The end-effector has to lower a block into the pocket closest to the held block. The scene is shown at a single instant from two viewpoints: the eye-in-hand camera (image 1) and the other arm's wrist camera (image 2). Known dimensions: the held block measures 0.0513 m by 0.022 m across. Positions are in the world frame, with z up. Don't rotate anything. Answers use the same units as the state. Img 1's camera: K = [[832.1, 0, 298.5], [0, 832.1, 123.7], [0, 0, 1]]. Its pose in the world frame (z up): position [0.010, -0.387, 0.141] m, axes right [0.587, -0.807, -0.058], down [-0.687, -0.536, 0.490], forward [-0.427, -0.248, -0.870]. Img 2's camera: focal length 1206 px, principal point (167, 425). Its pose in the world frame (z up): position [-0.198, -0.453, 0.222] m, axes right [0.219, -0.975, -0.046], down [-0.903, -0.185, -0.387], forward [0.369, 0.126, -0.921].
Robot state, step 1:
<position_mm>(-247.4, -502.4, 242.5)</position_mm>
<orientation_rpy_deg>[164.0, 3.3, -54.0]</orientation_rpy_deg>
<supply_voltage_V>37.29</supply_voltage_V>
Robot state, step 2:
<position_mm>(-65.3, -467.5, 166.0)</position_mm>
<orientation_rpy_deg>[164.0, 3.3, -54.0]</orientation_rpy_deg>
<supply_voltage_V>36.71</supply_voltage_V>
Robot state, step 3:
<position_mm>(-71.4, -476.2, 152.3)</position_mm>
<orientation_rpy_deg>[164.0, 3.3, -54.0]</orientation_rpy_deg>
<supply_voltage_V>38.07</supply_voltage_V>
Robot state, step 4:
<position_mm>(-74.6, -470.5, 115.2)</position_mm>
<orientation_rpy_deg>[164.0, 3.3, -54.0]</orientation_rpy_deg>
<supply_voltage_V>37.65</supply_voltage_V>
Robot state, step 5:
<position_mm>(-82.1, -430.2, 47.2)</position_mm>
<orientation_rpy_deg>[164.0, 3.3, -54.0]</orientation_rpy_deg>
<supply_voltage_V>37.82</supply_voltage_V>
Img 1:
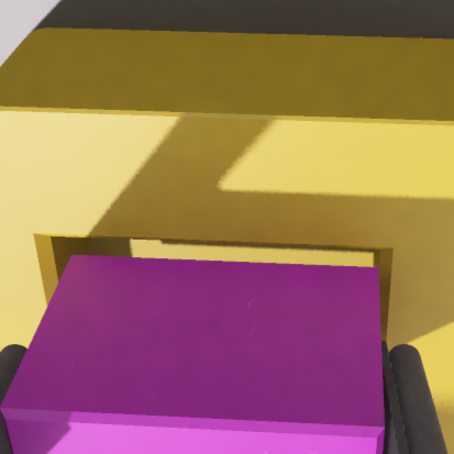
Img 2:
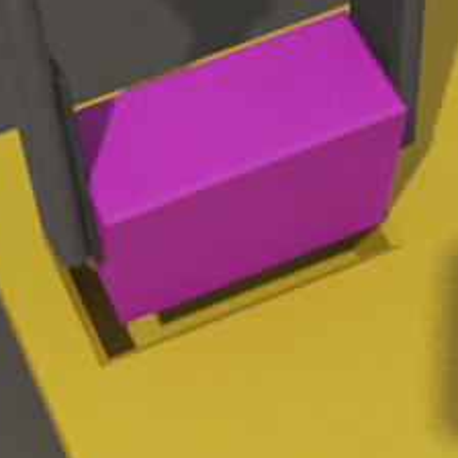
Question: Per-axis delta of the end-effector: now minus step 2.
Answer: (-16.8, 37.3, -118.8)
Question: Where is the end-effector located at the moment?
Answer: (-82.1, -430.2, 47.2)
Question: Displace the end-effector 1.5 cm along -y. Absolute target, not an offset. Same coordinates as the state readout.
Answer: (-82.1, -445.2, 47.2)
